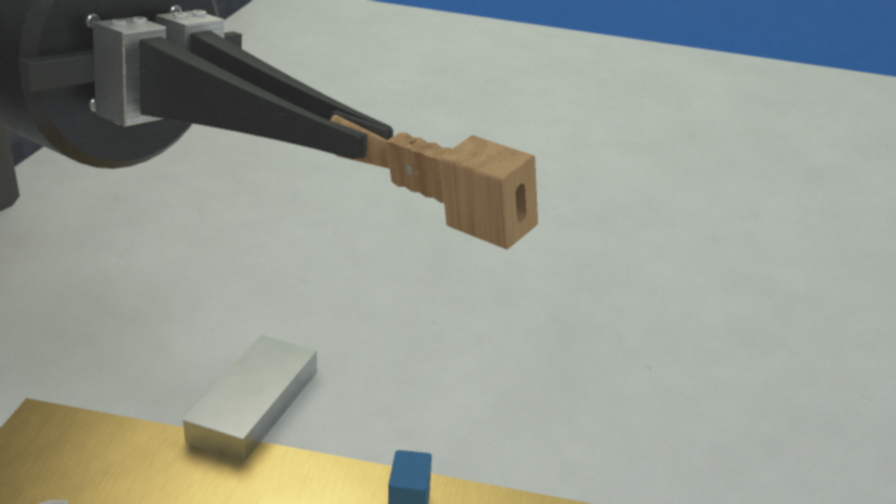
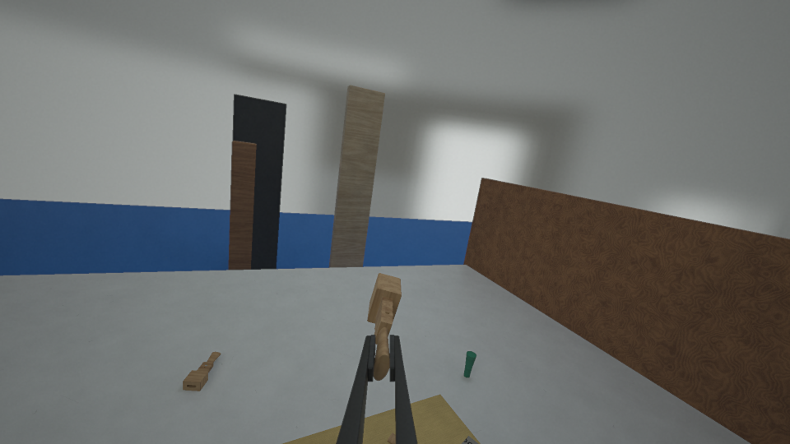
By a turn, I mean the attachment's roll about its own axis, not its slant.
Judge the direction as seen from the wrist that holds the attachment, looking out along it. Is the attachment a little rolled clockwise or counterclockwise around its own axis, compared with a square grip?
clockwise
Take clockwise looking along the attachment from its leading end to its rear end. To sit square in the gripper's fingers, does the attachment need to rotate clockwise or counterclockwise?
clockwise
